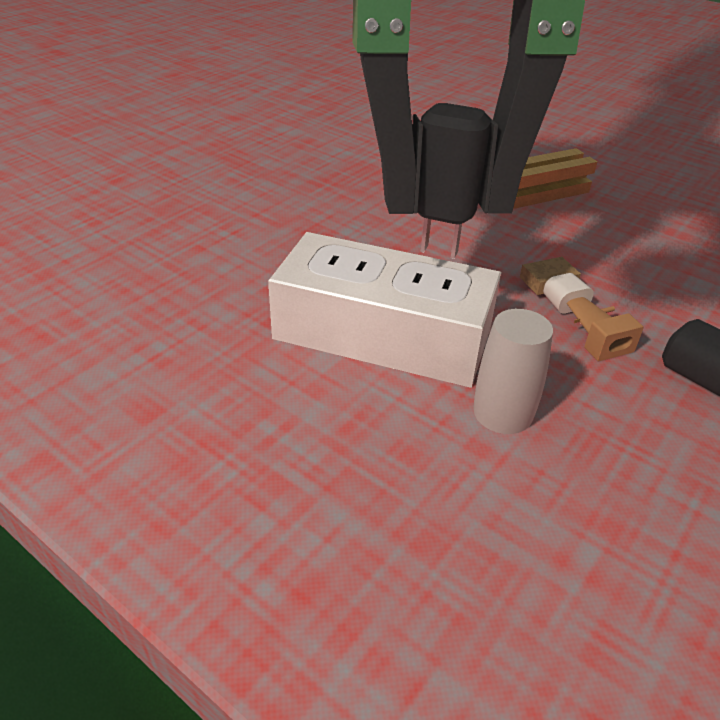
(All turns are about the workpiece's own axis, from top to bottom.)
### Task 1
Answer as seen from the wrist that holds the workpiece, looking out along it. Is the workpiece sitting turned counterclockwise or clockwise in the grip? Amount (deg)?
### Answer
Clockwise, 25°
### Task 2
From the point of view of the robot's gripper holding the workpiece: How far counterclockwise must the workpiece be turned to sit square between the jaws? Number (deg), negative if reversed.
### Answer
+25
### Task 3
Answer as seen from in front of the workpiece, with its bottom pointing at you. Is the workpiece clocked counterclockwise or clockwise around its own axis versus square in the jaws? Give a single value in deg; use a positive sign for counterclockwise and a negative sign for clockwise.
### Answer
+25
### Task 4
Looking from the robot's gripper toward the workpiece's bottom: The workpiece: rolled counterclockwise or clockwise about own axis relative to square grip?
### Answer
Clockwise
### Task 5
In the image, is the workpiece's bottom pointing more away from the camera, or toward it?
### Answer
Away
